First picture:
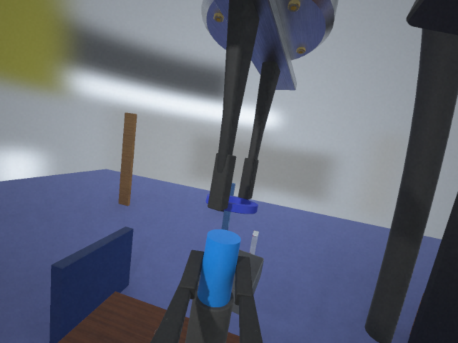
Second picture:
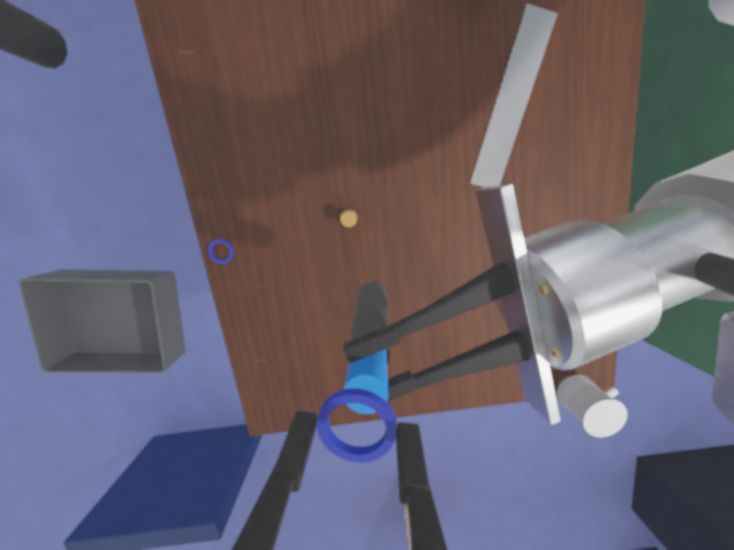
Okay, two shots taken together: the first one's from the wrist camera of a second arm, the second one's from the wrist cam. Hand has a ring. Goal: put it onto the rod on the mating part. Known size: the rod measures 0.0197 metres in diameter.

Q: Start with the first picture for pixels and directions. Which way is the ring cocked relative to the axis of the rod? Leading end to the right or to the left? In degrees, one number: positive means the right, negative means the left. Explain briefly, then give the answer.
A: Leading end at [231, 206]
10 mm back along its center line: [234, 189]
If it were straight, that would be at [234, 189]
The difference has a component of 0.4 px to the right
At about 1.72 px/mm, that's 0.4 / 1.72 = 0.2 mm
Its back end leans asin(0.2 / 10) = 1° that way, so its leading end points to the left
So: -1
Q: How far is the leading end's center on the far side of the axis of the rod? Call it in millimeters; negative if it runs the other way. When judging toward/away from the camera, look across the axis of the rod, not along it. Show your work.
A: The first picture: leading end at [231, 206], rod at [224, 236]
The second picture: leading end at [357, 421], rod at [365, 394]
Let g be the gap along the axis, d the offset away from the first picture's camera, and s the offset to the right in the first picture
s ≈ 1.0 mm
In the first picture it looks 16.9 mm out along the axis: 0.92 g + 0.39 d = 16.9
In the second picture it looks -2.4 mm across the axis (right is positive): -0.94 d - 0.35 s = -2.4
Solving: g = 17.4 mm, d = 2.2 mm
So: +2.2
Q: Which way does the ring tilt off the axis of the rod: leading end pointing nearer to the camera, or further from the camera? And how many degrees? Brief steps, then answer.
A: If it were straight, the ring would be seen about 75° from end-on
It's seen about 80° from end-on
Its back end leans 80 - 75 = 5° further from the camera, so its leading end points nearer to the camera
So: Nearer, 5°
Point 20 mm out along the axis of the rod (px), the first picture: [230, 202]
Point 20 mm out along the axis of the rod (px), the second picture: [363, 427]
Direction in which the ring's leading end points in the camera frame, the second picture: [0.12, -0.25, 0.96]
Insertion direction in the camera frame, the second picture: [0.04, -0.25, 0.97]
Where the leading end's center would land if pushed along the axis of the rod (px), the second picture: [360, 394]
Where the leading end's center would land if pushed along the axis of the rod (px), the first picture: [226, 235]
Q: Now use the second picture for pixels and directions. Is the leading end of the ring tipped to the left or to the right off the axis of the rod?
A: Right
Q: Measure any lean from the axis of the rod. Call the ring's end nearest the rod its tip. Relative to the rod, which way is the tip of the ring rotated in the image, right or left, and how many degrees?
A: Right, 4 degrees
